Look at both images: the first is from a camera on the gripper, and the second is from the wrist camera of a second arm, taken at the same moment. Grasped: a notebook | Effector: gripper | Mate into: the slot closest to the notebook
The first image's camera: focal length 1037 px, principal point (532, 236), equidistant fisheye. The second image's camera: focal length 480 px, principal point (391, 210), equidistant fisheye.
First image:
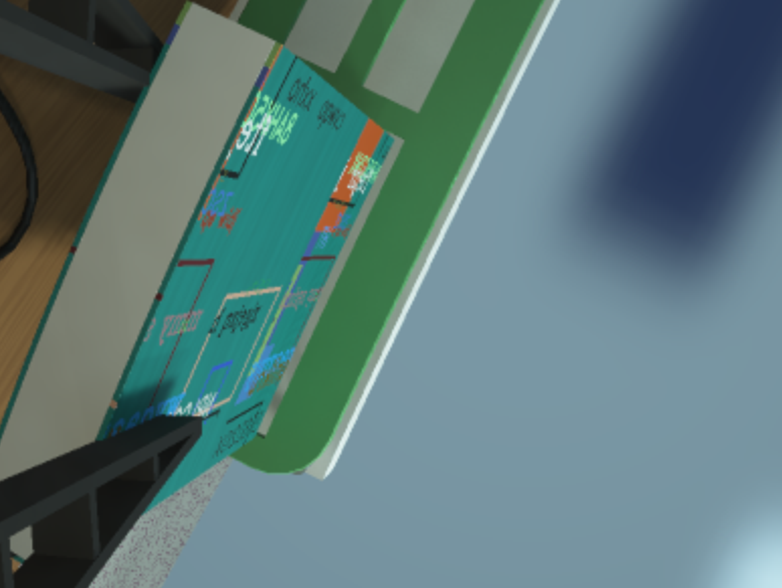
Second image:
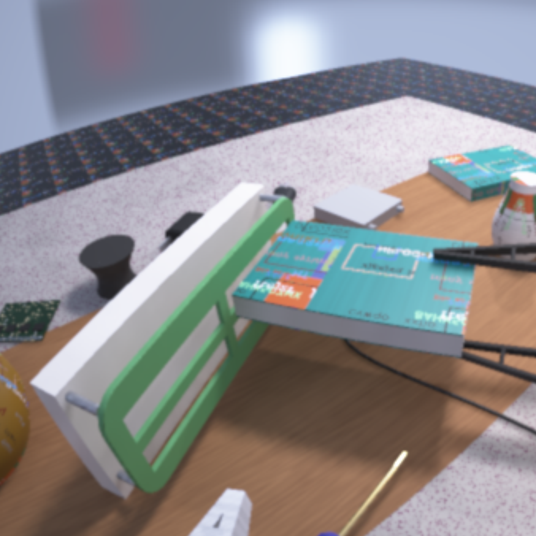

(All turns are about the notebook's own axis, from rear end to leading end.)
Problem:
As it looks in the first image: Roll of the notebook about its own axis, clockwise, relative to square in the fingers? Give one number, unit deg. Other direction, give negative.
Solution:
26
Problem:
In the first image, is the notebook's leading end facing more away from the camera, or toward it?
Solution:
Away
